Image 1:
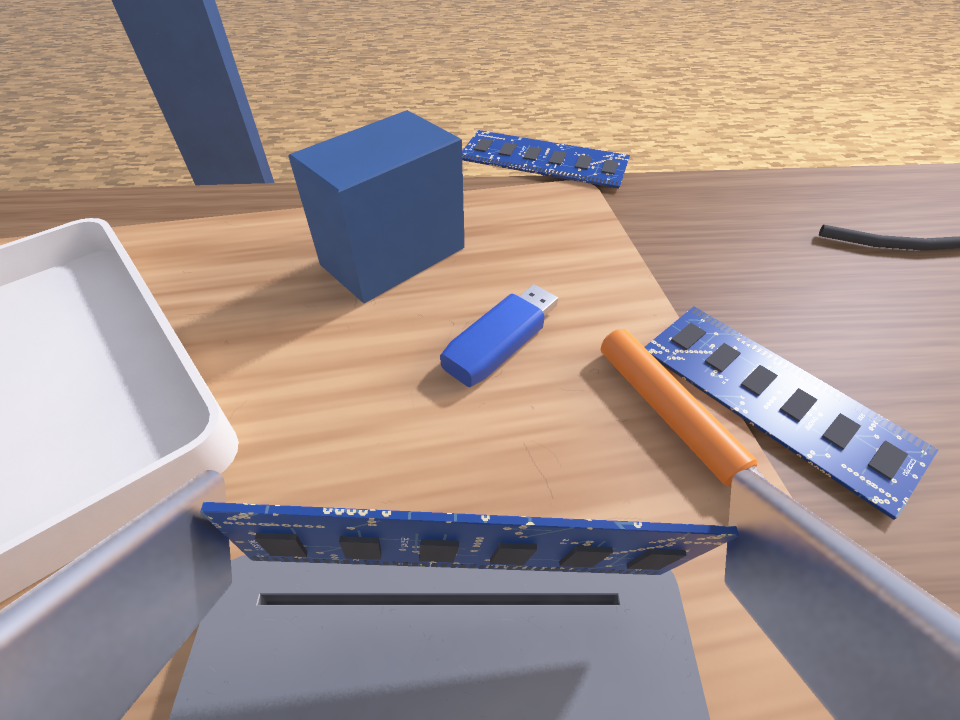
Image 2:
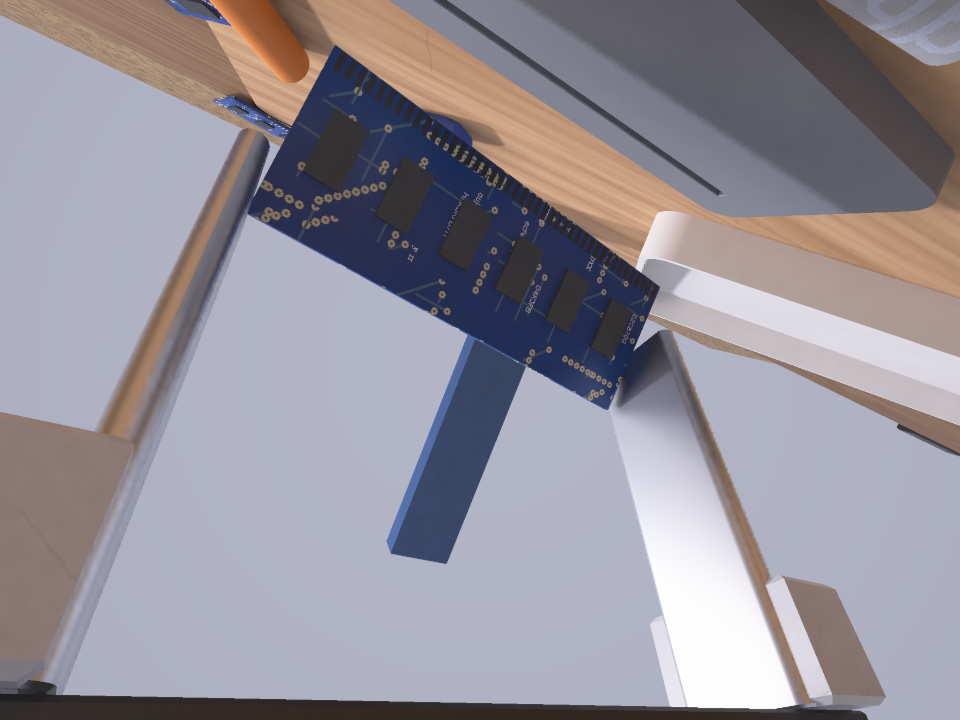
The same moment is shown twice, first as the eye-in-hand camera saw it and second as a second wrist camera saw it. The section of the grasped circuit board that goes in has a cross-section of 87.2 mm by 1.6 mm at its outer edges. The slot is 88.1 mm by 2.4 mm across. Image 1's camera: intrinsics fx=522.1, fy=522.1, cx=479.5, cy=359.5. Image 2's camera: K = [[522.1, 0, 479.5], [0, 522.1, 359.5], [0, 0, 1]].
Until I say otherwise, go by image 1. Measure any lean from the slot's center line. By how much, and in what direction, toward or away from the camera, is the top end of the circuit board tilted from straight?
8.8° toward the camera
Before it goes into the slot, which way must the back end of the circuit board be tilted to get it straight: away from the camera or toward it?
The back end must be tilted 8.8° away from the camera.
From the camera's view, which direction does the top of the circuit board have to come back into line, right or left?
Left
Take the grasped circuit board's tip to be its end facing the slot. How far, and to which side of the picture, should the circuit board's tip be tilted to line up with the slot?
5.7° to the right
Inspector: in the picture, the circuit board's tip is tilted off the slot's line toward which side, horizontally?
Left
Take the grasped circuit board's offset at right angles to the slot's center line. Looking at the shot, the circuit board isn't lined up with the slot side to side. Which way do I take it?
Left
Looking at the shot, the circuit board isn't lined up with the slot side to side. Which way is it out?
Right
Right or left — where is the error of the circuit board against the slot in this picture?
Right
